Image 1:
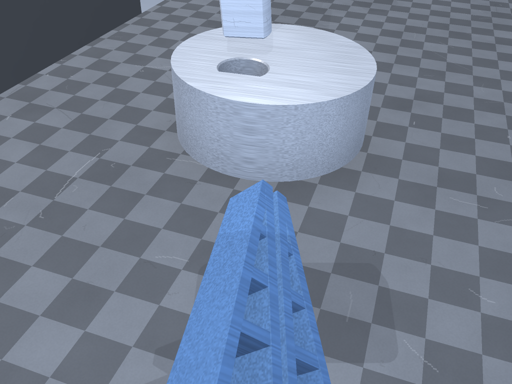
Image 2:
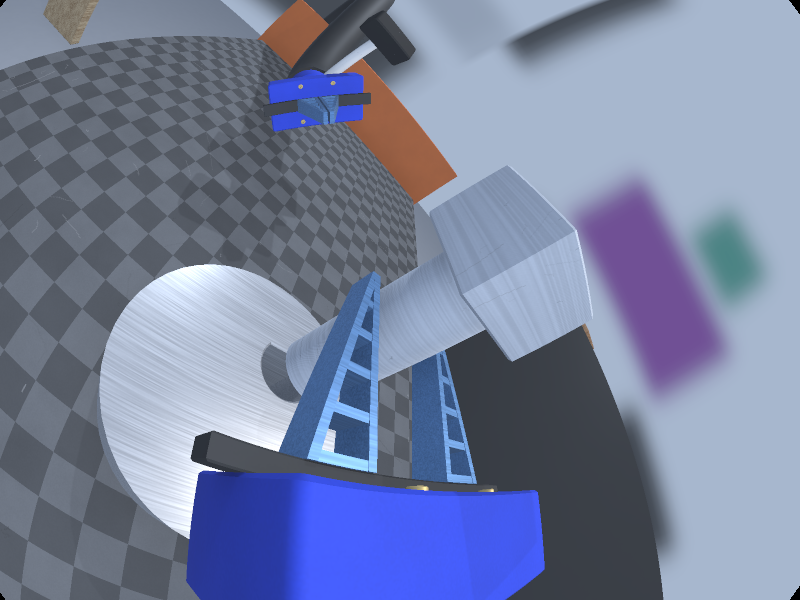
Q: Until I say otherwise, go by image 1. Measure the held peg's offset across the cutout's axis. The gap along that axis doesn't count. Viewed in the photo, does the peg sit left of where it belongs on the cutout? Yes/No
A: No
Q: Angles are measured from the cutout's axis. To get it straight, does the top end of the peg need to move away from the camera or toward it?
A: Away
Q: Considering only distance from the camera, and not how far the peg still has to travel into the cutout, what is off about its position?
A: It is too far from the camera
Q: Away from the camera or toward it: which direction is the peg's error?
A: Away from the camera.
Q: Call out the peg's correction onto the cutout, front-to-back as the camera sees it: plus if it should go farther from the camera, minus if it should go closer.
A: -7.8 mm
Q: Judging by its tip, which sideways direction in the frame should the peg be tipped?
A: Left
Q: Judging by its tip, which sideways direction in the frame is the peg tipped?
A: Right
